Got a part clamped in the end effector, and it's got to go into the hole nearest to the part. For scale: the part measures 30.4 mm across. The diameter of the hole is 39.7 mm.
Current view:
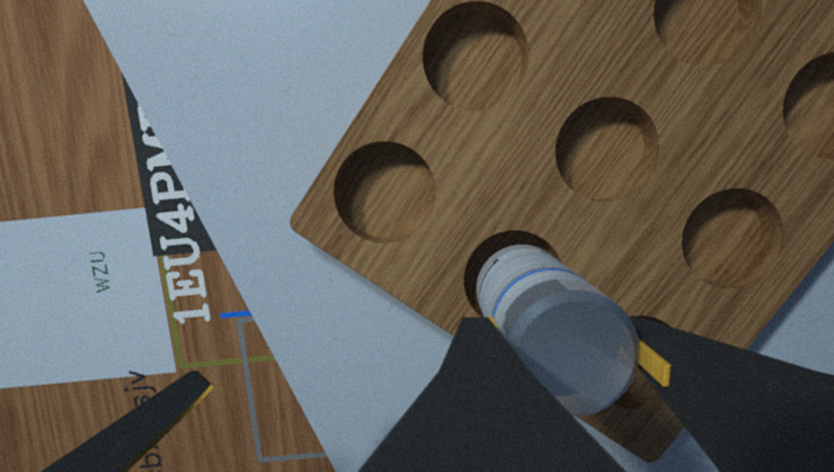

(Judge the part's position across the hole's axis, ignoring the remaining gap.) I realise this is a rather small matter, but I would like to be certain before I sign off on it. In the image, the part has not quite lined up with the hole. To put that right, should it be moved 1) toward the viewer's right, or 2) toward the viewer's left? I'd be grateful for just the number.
1

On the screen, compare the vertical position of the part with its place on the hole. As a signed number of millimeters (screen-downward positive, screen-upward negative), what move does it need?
+4 mm
